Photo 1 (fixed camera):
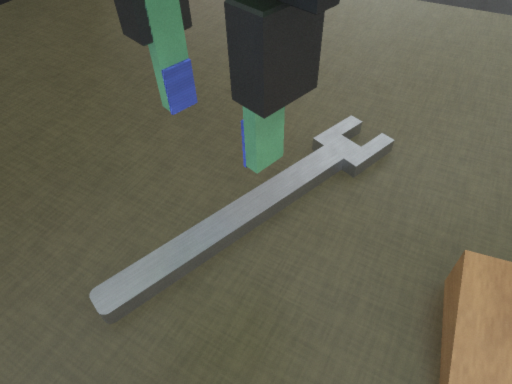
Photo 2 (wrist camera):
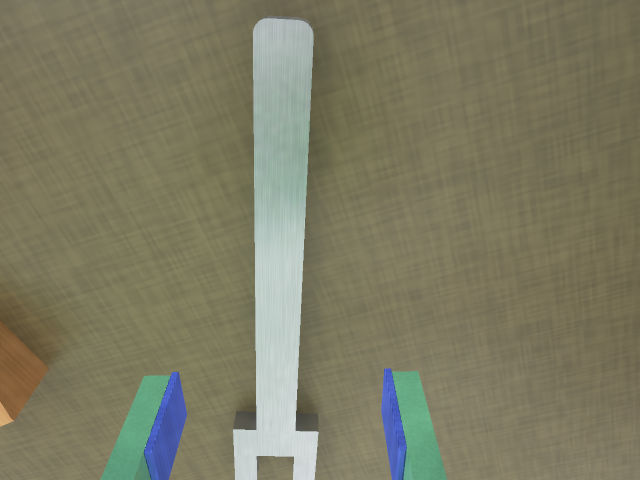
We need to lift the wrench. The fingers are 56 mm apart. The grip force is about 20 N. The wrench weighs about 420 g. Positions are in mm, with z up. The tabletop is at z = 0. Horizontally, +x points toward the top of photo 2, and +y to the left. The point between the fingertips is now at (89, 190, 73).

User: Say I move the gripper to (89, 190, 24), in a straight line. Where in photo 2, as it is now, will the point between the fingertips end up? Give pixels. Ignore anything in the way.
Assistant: (290, 291)

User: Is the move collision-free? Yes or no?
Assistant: Yes
